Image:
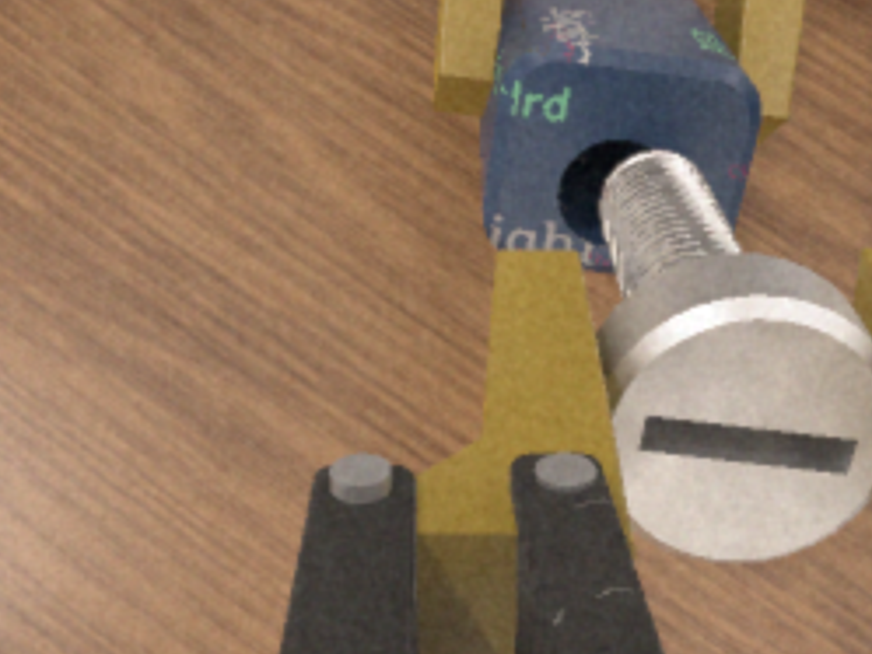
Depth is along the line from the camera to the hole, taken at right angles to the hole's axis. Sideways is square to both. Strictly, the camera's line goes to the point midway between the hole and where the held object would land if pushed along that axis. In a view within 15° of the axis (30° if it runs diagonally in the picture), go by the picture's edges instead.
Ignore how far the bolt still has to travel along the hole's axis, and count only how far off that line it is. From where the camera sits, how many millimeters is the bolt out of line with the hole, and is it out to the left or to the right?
5.0 mm, to the right

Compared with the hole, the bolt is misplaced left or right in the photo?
Right

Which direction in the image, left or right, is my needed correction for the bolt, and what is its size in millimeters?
Left, 5.0 mm
